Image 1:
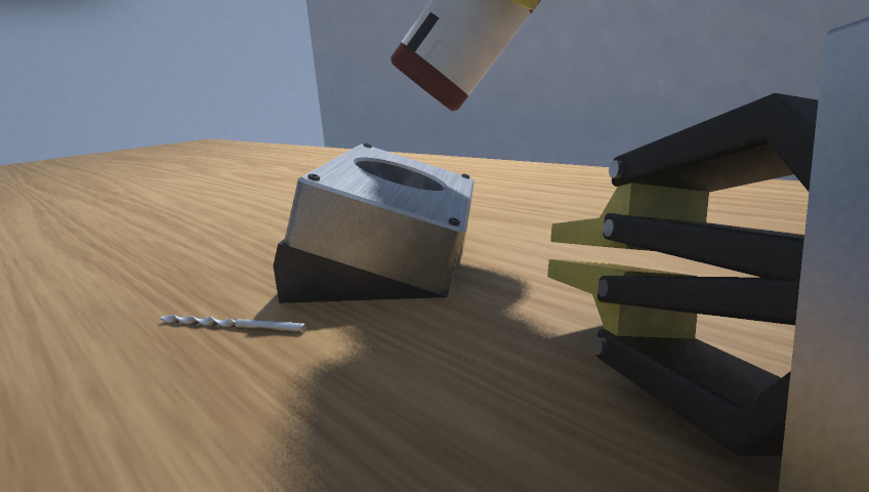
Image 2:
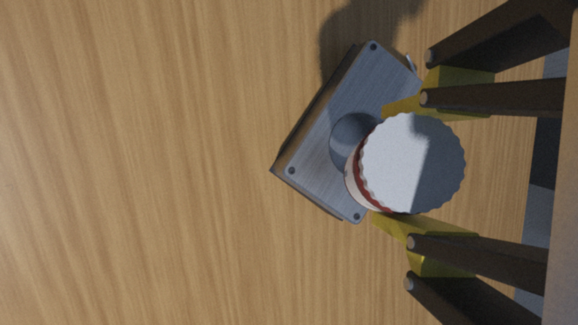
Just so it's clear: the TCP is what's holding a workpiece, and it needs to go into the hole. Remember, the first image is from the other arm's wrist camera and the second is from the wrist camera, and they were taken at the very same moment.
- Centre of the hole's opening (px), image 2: [360, 144]
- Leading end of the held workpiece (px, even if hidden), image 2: [378, 174]
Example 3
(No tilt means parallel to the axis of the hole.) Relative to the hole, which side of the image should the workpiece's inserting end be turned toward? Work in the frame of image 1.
Right
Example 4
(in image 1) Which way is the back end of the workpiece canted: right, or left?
It's canted right.
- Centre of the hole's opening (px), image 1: [400, 173]
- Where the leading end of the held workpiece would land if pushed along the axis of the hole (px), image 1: [400, 165]
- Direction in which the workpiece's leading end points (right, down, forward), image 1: [-0.61, 0.76, 0.22]
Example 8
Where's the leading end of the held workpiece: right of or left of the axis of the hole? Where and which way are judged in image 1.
Left
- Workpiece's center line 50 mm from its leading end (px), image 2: [396, 168]
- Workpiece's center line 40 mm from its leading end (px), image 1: [473, 17]
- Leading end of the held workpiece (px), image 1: [422, 87]
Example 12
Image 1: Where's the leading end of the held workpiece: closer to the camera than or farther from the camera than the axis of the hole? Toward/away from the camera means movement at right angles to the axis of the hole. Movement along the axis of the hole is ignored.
Farther
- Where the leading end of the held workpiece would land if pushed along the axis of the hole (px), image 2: [349, 170]
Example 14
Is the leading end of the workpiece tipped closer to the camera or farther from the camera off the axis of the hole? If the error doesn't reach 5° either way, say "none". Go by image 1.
none
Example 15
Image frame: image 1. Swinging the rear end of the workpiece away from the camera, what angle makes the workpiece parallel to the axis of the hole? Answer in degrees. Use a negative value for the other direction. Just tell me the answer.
-2
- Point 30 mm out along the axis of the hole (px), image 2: [382, 145]
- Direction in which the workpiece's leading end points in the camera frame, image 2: [0.06, 0.09, 0.99]
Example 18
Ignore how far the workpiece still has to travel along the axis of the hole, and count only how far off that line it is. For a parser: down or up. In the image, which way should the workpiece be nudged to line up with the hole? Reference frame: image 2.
up
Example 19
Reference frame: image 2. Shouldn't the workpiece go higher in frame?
Yes
